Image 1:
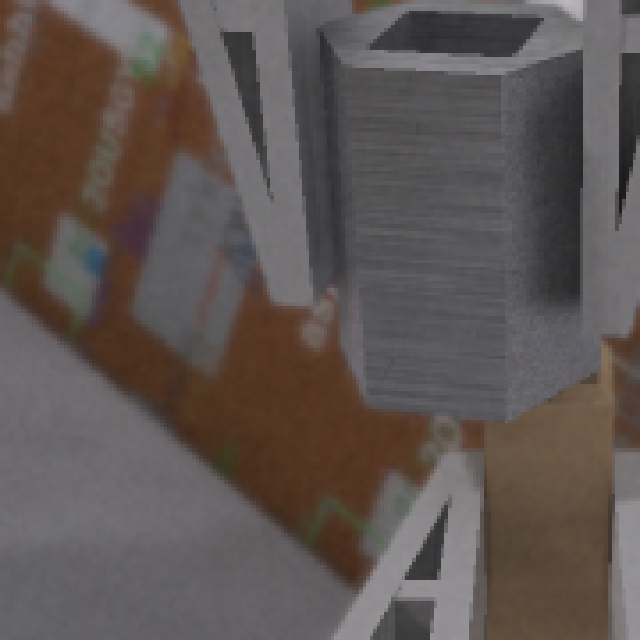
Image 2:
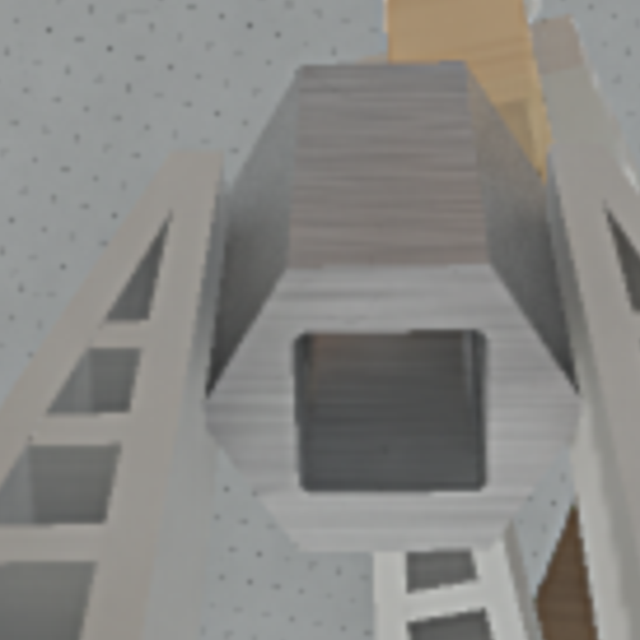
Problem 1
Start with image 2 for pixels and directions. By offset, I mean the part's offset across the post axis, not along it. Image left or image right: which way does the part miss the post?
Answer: Image left
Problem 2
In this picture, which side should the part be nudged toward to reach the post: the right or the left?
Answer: It should be nudged toward the right.
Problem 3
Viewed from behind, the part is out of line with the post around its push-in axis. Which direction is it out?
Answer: Clockwise
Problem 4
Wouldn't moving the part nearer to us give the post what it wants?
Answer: Yes
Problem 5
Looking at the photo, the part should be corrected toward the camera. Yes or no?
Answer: Yes
